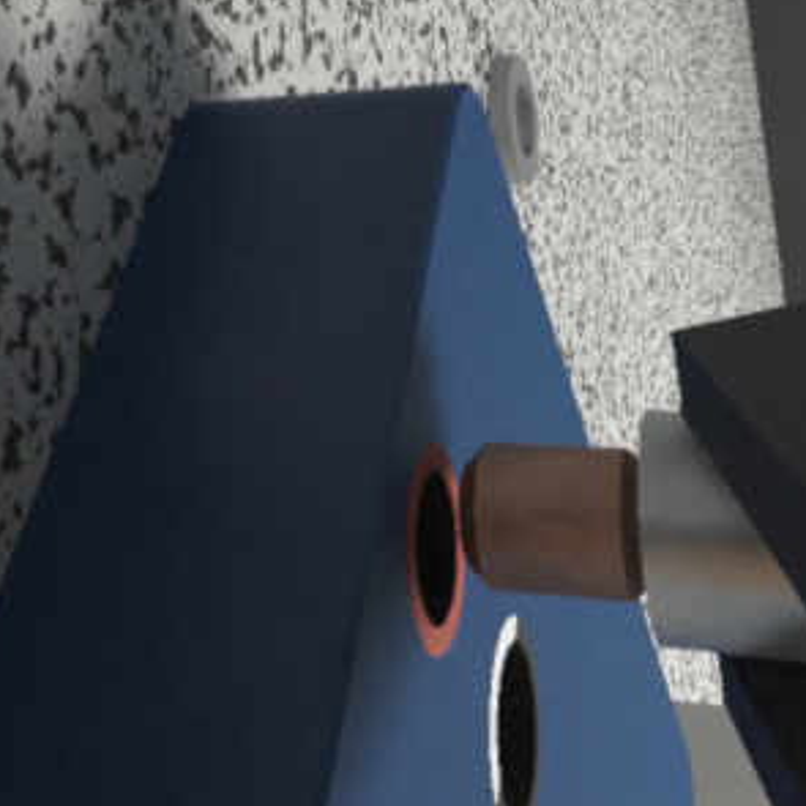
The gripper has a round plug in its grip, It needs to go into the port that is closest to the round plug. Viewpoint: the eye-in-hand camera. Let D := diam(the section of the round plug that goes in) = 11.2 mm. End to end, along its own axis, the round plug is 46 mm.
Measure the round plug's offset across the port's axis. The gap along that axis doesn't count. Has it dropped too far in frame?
No
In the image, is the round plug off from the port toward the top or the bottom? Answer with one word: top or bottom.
top
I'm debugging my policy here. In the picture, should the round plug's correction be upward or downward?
Downward
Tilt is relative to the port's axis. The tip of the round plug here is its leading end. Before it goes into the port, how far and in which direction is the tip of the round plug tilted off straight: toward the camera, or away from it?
2° toward the camera
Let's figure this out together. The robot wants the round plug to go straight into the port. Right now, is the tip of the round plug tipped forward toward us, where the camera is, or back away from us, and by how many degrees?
Forward toward us, 2 degrees.
